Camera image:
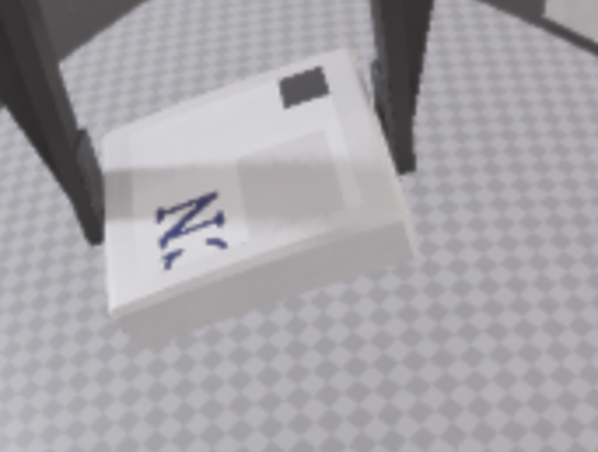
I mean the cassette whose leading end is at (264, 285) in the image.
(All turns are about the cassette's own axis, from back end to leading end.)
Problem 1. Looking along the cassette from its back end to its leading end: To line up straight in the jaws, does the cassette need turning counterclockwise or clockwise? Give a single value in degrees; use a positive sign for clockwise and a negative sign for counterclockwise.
-9
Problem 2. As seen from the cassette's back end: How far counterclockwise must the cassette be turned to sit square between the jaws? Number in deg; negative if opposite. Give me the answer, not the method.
9
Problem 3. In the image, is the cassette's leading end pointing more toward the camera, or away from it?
toward
